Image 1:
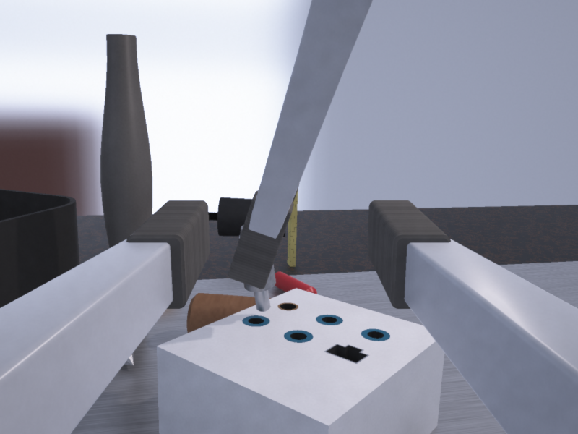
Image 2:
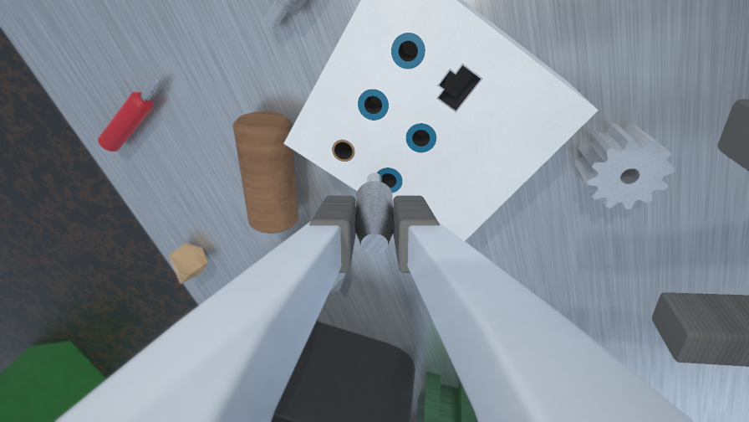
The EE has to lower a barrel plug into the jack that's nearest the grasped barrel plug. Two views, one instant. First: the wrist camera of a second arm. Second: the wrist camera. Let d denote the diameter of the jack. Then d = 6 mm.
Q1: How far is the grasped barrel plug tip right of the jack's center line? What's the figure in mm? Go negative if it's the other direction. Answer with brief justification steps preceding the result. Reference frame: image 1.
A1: Tip at (263, 309), jack at (256, 321)
Gap along the axis ≈ 3.1 mm
Pushed straight in, it lands at (263, 316)
Its miss has a component of 7.4 px right
Scale that way ≈ 2.61 px/mm
Offset = 7.4 / 2.61 = 2.8 mm
So: 2.8
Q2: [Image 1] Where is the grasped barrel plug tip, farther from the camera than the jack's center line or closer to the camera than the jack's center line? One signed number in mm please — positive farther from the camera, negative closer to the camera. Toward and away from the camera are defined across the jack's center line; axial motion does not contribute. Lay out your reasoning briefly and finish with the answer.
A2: Image 1: tip at (263, 309), jack at (256, 321)
Image 2: tip at (374, 178), jack at (388, 180)
Let g be the gap along the axis, d the offset away from image 1's camera, and s the offset to the right in image 1
s ≈ 2.8 mm
In image 1 it looks 4.5 mm out along the axis: 0.92 g + 0.4 d = 4.5
In image 2 it looks -5.1 mm across the axis (right is positive): -0.92 d - 0.38 s = -5.1
Solving: g = 3.0 mm, d = 4.4 mm
So: 4.4
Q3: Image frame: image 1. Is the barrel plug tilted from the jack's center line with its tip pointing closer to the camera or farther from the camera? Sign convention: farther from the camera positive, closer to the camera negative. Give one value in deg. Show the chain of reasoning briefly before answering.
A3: If it were straight, the barrel plug would be seen about 68° from end-on
It's seen about 60° from end-on
Its rear end leans 68 - 60 = 8° closer to the camera, so its tip points farther from the camera
So: 8
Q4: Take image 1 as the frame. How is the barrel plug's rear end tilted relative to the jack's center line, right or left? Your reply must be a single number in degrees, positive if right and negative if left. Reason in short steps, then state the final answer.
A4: Tip at (263, 309)
10 mm back along its center line: (260, 286)
If it were straight, that would be at (264, 284)
The difference has a component of 3.8 px left
At about 2.63 px/mm, that's 3.8 / 2.63 = 1.4 mm
Its rear end leans asin(1.4 / 10) = 8° that way, so its tip points right
So: -8
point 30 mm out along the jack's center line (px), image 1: (257, 244)
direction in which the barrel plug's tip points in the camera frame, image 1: [0.11, 0.92, 0.37]
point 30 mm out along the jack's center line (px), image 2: (374, 224)
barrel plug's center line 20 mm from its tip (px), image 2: (374, 212)
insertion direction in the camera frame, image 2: [0.17, -0.51, 0.84]
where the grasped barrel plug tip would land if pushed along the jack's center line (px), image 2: (375, 174)
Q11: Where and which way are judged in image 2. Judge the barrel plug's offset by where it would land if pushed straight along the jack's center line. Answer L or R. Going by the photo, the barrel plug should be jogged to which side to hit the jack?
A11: R
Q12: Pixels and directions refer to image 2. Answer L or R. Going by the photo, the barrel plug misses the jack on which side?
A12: L
